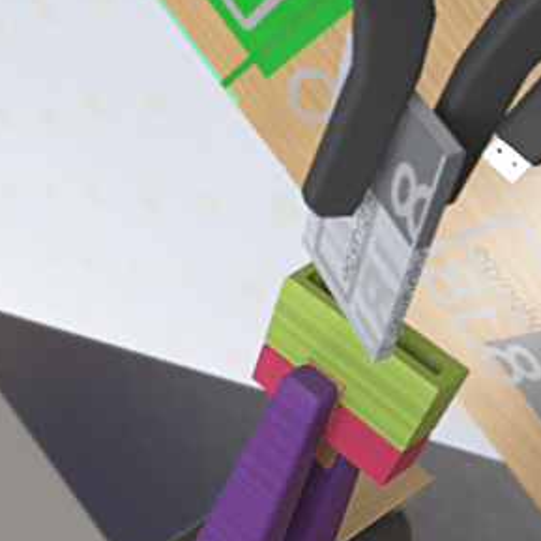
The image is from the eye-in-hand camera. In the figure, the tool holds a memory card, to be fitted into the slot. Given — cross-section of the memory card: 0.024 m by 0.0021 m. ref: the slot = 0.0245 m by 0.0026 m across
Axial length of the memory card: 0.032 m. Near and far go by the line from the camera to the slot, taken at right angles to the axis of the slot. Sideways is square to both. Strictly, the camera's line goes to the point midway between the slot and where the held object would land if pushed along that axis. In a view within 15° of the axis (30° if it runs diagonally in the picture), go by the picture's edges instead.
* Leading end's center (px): x=343, y=298
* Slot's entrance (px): x=374, y=320
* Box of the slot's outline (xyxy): [304, 269, 449, 375]
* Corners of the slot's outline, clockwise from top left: x=304, y=277, x=317, y=269, x=449, y=366, x=436, y=375
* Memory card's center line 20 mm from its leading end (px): x=377, y=177
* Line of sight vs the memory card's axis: 45°
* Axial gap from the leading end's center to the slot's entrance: 7 mm
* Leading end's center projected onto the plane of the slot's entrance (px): x=328, y=333

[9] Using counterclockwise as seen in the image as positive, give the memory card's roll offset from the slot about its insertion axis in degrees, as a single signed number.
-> -23

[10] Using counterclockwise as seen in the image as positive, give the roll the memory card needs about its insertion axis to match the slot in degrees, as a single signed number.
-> 23

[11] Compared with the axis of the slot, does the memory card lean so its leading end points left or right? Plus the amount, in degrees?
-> Right, 5°

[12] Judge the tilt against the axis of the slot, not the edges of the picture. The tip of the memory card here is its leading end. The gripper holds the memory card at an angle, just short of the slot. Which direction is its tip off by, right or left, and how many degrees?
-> Right, 5 degrees

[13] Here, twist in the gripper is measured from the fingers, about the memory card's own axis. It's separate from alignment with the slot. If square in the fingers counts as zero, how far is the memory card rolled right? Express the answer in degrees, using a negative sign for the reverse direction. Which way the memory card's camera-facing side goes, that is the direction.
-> 11

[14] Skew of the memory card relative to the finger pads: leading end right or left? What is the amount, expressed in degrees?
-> Right, 9°

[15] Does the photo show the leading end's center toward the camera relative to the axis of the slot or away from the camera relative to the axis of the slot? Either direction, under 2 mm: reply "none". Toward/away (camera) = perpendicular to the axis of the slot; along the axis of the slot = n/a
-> Toward

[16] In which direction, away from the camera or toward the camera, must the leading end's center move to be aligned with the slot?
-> Away
